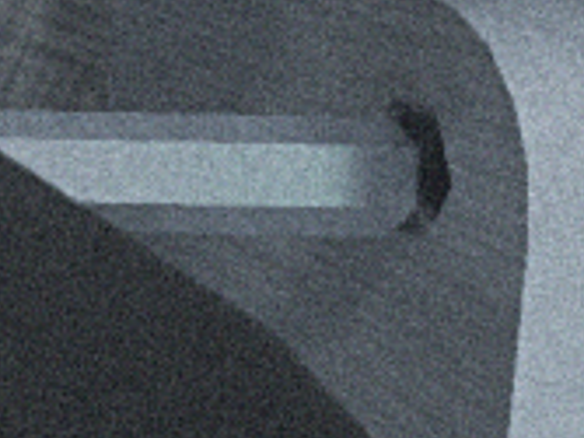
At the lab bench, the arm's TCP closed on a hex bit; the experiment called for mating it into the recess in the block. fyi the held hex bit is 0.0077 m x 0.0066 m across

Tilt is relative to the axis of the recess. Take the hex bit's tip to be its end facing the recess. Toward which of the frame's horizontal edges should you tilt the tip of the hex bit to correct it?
Toward the top edge
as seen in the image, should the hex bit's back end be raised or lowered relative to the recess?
it should be lowered.
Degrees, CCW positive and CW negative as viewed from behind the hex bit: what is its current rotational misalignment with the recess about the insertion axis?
-17°
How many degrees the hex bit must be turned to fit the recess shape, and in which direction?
17° counterclockwise
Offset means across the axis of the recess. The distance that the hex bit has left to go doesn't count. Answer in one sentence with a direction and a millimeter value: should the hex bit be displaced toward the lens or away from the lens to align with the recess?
It should be displaced 1 mm toward the lens.
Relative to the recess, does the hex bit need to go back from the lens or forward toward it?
Forward toward the lens, 1 mm.
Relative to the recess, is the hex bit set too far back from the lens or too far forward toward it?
Too far back from the lens, 1 mm.
